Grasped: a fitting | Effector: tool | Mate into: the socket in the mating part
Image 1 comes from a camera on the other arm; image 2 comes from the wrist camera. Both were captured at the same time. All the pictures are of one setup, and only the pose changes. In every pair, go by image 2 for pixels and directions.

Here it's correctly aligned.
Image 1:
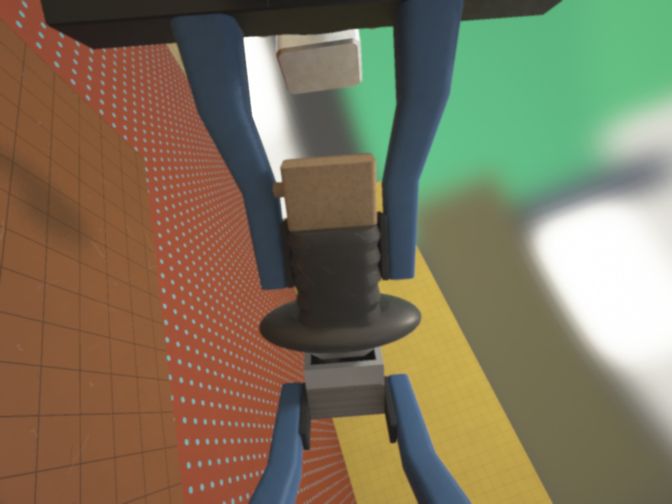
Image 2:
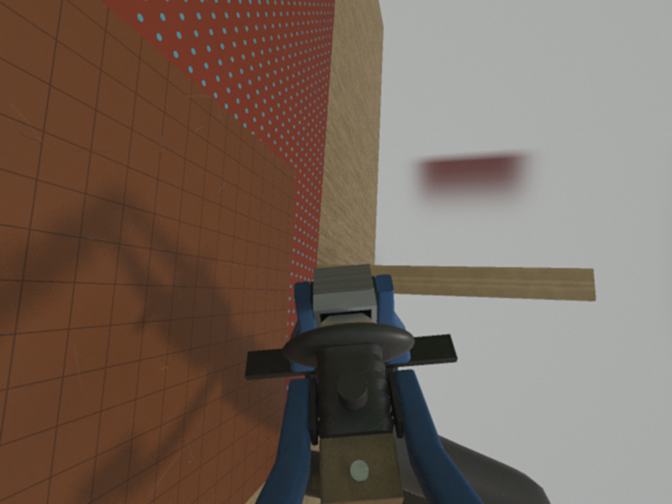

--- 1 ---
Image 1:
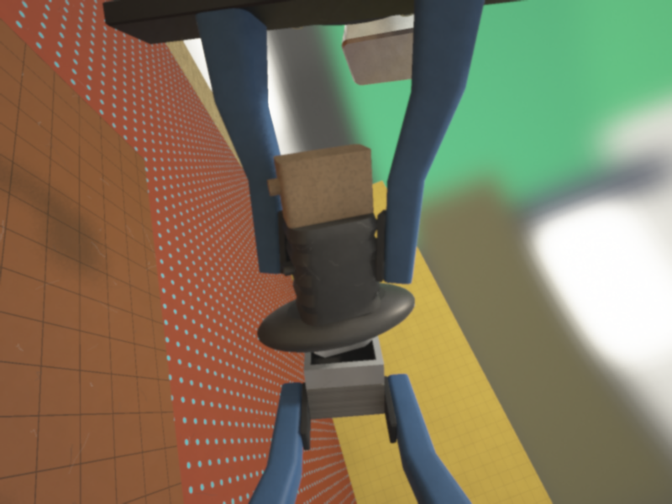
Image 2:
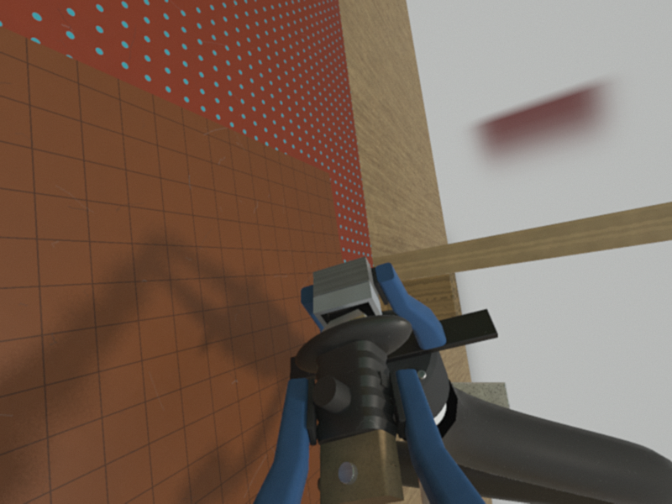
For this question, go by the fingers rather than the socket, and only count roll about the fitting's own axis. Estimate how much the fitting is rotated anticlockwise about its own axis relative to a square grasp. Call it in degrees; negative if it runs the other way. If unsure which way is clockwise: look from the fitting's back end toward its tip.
31
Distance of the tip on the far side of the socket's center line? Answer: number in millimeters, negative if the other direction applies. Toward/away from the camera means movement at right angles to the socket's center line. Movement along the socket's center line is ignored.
0
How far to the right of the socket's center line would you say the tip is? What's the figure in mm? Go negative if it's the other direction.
0

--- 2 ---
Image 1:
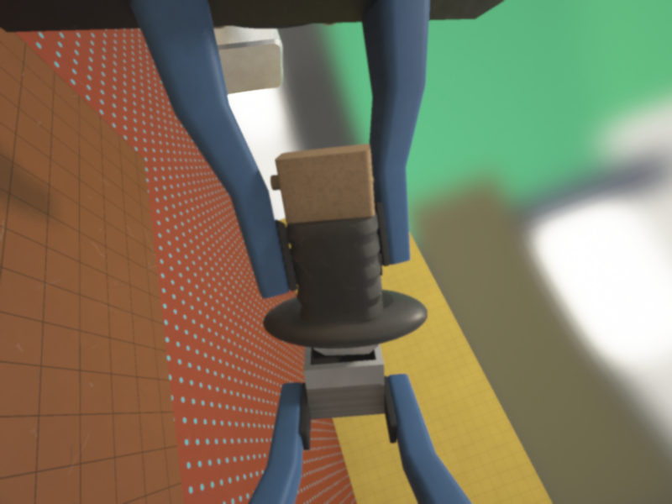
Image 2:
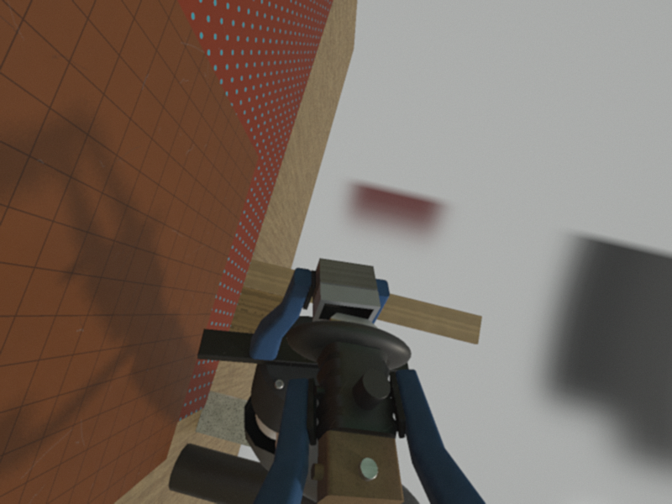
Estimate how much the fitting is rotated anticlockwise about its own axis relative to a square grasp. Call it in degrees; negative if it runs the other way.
-25
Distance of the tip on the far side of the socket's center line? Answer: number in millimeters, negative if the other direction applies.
2
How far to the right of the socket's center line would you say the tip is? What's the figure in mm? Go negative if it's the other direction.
1

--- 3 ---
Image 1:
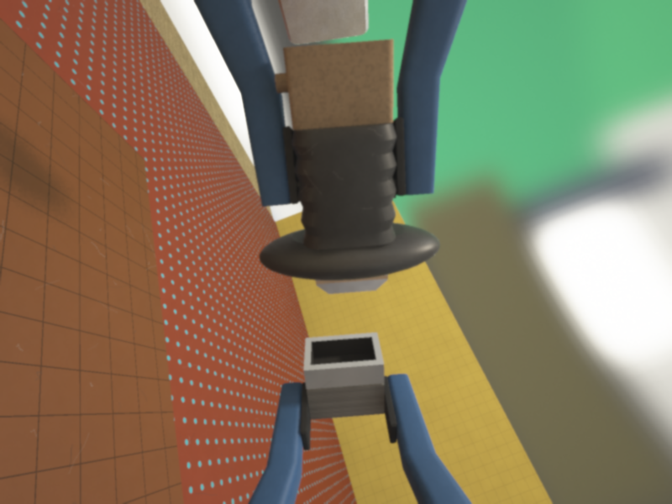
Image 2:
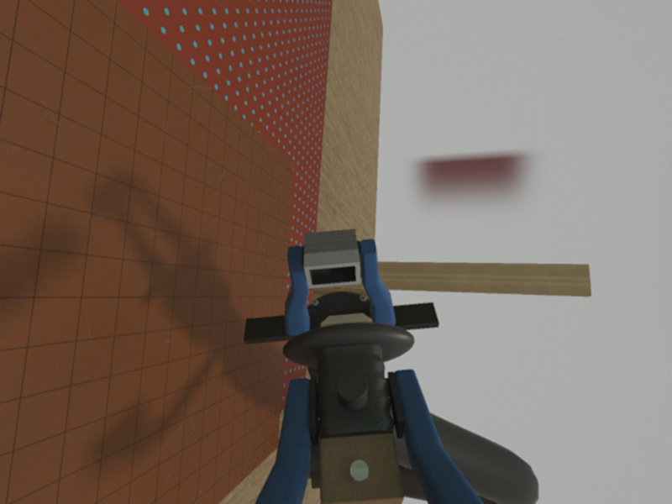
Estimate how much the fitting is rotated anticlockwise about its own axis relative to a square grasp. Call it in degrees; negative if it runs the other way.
0
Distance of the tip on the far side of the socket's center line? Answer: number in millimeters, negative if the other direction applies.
0
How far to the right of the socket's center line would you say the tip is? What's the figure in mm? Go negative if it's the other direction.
4

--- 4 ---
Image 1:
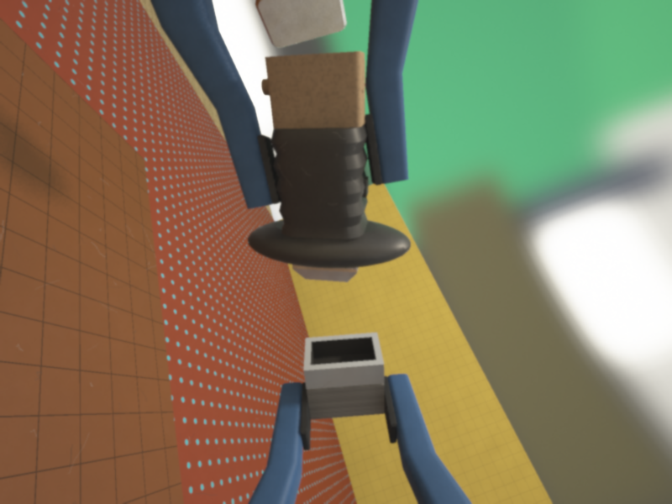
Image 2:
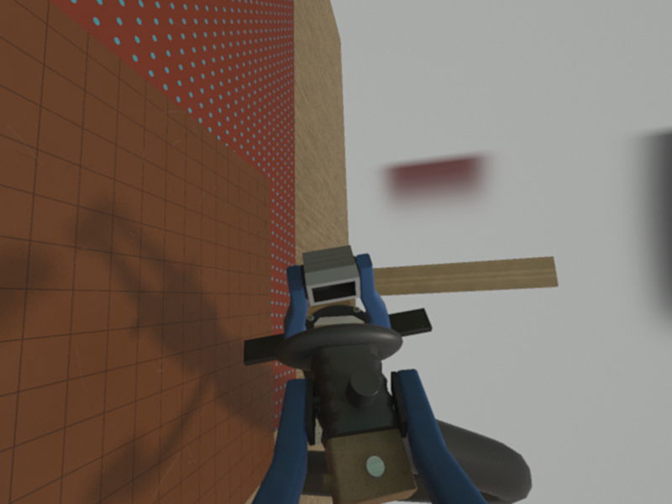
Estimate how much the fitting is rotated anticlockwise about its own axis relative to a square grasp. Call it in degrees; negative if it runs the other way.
-13
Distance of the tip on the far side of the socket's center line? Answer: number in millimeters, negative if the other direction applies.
-10
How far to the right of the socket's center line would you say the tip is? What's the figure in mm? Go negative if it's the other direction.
-2
